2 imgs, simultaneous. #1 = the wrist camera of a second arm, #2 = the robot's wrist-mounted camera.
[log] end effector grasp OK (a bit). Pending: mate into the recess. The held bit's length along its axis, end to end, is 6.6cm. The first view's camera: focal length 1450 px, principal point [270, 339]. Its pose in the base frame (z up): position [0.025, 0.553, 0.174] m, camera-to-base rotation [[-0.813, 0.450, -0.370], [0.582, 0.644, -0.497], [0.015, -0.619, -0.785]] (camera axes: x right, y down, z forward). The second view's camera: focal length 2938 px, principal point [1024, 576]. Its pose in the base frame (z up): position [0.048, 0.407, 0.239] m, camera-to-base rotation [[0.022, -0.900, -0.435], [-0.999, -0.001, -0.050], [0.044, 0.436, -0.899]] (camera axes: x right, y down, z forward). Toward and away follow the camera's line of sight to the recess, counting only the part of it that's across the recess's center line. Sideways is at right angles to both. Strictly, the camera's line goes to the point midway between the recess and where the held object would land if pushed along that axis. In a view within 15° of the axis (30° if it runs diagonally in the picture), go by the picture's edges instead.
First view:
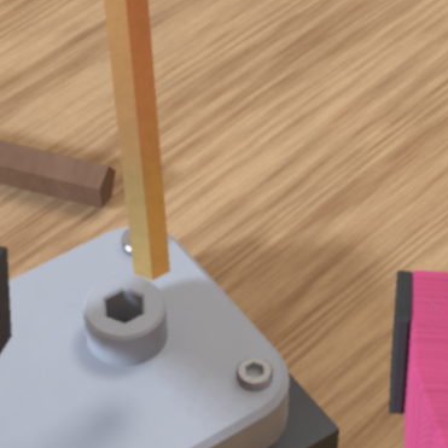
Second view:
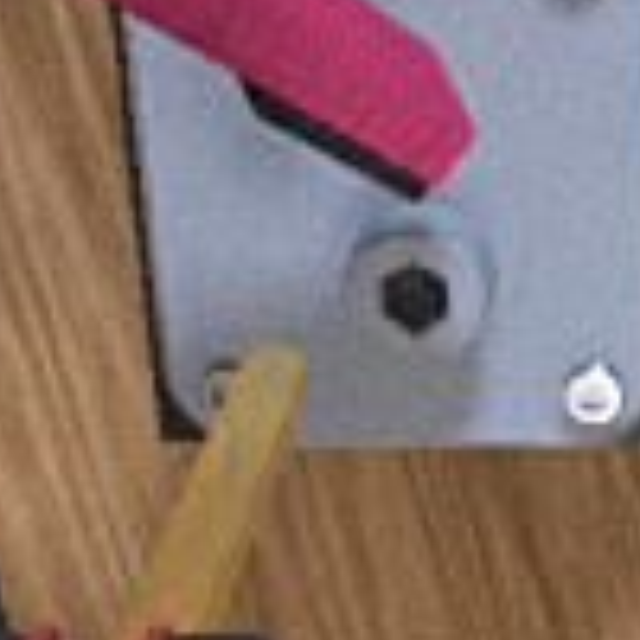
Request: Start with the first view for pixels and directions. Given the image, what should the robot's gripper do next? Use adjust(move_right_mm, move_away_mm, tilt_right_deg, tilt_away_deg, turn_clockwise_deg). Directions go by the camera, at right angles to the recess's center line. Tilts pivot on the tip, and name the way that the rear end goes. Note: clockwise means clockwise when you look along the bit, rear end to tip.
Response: adjust(-3.9, 6.7, 1, -1, 0)
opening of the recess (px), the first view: [124, 305]
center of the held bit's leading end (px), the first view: [151, 266]
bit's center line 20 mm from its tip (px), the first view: [140, 146]
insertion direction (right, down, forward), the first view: [-0.01, 0.62, 0.79]
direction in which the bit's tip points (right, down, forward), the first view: [0.00, 0.64, 0.77]
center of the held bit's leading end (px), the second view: [276, 374]
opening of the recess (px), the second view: [413, 299]
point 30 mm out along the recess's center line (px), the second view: [350, 454]
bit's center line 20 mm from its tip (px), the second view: [228, 488]
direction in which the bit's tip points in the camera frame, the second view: [-0.07, -0.44, 0.90]
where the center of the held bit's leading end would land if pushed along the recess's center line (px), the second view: [312, 302]
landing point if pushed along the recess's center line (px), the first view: [157, 341]
